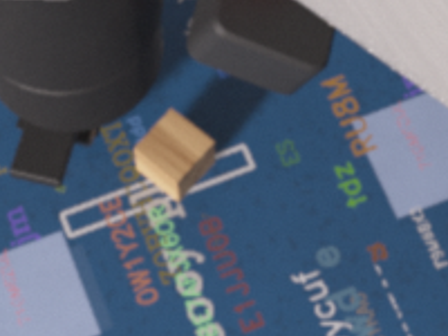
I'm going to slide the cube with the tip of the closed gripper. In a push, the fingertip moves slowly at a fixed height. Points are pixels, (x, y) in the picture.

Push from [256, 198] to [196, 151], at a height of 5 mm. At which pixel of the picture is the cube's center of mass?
[175, 155]

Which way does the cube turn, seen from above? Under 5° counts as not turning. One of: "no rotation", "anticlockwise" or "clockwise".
anticlockwise
